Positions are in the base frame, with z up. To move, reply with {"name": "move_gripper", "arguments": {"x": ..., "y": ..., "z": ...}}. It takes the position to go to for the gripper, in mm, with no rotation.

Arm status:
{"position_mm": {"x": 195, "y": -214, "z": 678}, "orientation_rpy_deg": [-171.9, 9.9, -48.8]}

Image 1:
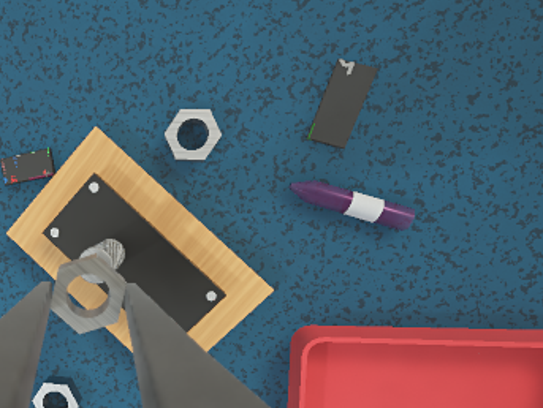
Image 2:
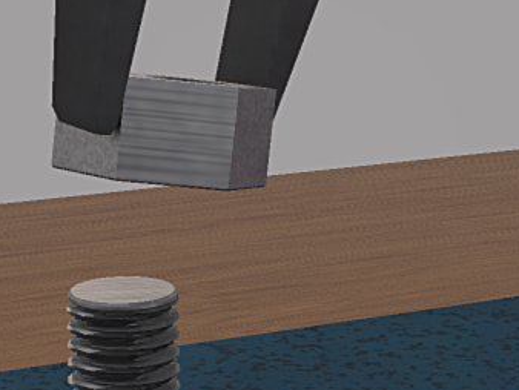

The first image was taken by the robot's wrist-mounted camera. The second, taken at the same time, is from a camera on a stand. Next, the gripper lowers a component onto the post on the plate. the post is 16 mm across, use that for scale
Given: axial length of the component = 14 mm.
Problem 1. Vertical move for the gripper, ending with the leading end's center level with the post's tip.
{"name": "move_gripper", "arguments": {"x": 195, "y": -214, "z": 661}}
